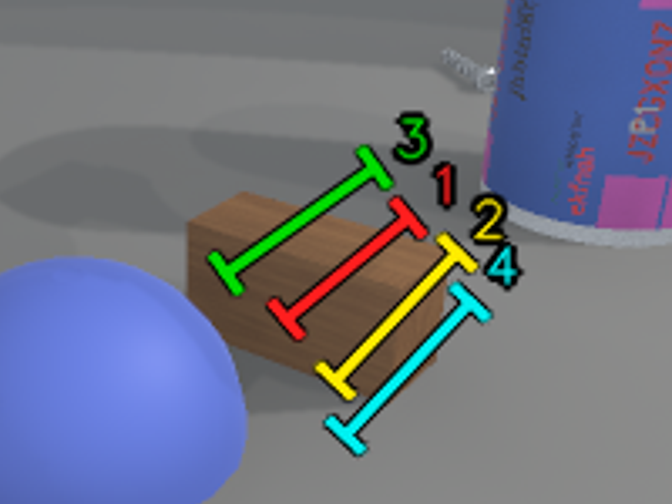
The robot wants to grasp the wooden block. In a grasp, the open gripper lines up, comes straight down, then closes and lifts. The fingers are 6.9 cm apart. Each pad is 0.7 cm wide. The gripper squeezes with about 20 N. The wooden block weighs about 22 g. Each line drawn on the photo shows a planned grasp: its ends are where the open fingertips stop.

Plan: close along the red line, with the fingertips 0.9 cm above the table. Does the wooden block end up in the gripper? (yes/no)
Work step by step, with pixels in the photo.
Open fingertips: (286, 319) and (408, 217)
Way in: a finger hits the wooden block at (271, 240).
Answer: no
